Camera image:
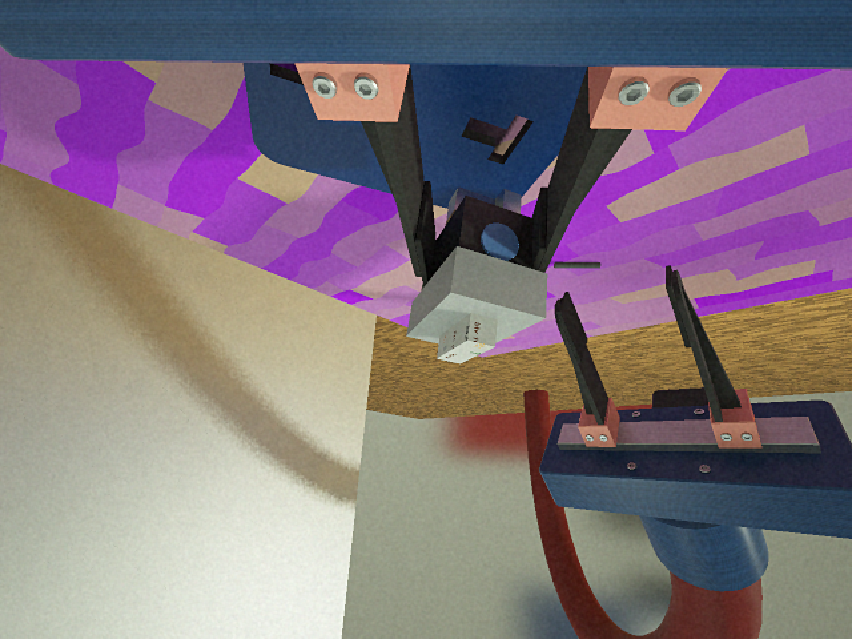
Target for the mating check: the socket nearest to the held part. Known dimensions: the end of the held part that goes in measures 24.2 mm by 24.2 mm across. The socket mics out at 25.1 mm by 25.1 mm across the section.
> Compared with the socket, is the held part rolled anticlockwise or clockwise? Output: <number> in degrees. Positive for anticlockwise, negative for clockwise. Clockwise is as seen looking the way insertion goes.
0.7
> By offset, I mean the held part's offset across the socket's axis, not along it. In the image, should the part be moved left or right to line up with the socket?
Right
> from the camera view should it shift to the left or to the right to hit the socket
to the right
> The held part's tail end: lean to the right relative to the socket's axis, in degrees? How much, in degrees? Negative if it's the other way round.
-5.5
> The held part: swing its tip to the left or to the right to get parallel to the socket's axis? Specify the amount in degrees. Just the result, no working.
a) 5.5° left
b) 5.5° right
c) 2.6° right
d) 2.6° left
a
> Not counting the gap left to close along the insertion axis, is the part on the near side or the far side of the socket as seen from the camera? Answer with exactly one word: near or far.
far
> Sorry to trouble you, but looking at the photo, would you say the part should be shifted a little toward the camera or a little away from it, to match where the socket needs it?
toward
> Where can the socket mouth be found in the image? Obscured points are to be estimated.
(492, 136)
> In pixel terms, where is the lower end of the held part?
(480, 202)
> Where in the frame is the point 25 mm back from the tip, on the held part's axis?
(474, 254)
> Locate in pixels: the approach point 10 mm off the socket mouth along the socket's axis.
(492, 153)
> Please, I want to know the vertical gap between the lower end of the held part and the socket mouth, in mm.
32 mm
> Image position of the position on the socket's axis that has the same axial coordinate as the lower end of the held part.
(493, 194)
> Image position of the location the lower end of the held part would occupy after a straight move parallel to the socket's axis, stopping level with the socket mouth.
(480, 144)
